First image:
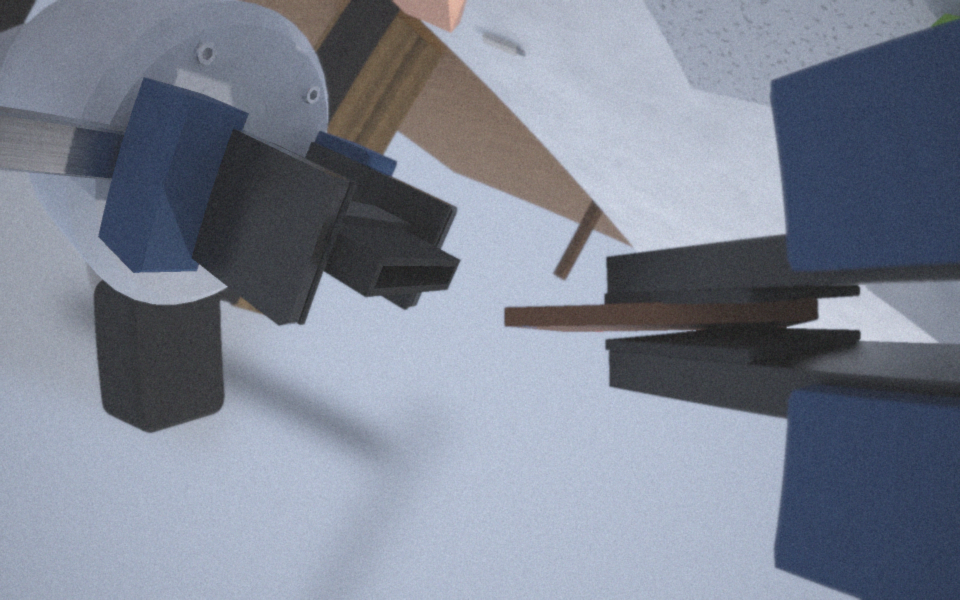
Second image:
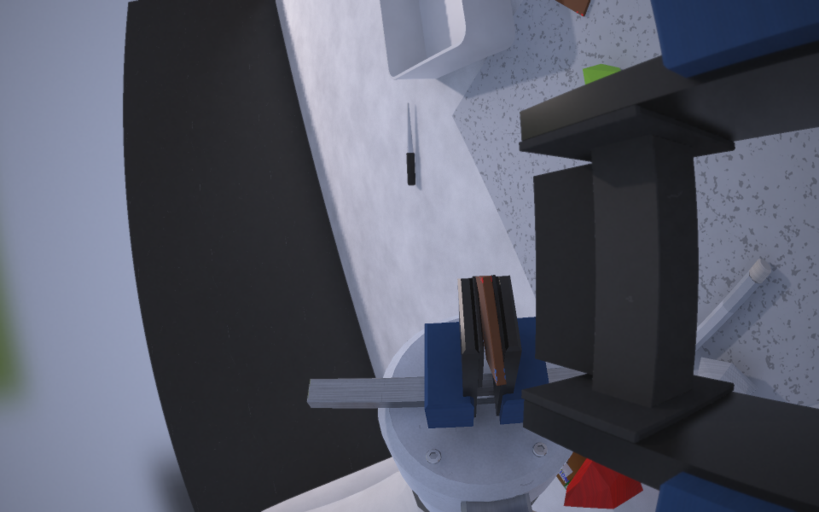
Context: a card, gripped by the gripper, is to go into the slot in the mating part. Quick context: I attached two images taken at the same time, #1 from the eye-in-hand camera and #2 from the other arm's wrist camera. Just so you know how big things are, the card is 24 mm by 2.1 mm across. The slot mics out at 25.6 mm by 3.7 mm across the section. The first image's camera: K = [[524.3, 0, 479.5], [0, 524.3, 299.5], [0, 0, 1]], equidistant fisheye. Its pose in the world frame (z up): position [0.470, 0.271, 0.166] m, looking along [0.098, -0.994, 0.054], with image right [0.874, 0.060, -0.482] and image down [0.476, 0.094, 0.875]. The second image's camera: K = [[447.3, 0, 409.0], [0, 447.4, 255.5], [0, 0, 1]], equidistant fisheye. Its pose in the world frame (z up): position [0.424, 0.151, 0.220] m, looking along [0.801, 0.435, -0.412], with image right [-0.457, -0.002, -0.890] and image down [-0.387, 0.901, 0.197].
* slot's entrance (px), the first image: (419, 276)
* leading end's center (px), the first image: (539, 321)
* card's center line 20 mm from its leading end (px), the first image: (699, 318)
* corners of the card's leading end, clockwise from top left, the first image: (503, 306), (565, 318), (565, 332), (503, 326)
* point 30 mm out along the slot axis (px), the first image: (576, 363)
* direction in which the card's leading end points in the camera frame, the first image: [-0.91, 0.03, 0.42]
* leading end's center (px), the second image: (494, 331)
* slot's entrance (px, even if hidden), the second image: (551, 267)
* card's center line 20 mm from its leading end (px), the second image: (487, 322)
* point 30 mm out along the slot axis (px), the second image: (457, 264)
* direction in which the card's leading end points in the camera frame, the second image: [-0.09, -0.04, -0.99]
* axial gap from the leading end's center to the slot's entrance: 24.8 mm
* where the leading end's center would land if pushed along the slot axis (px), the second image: (576, 351)
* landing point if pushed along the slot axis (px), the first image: (387, 239)
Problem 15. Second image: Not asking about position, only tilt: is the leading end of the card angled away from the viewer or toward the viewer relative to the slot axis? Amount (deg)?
29.3 deg toward
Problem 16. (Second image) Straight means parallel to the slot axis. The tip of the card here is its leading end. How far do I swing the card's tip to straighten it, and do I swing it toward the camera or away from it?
29.3°, away from the camera
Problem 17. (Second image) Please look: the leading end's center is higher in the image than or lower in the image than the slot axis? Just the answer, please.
lower
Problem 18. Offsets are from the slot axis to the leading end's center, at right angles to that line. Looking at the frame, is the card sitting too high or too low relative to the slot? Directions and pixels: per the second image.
Too low
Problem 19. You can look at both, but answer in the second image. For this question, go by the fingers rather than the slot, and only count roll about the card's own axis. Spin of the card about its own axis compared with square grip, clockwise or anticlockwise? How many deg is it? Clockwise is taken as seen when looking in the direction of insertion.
5.4 deg clockwise
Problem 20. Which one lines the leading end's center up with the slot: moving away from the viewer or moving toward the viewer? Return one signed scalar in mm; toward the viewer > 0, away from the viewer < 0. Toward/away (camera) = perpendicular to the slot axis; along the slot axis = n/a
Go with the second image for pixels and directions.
8.8
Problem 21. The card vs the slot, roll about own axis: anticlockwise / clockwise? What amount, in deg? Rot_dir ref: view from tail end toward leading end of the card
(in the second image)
7.1 deg clockwise
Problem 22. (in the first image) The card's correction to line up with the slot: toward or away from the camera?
Away
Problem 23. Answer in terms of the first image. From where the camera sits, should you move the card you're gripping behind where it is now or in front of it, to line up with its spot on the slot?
Behind
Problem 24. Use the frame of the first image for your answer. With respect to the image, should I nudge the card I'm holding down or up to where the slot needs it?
down
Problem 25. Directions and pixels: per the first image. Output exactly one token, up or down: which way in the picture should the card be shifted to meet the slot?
down
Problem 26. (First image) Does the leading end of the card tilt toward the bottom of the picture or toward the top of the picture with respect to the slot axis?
down
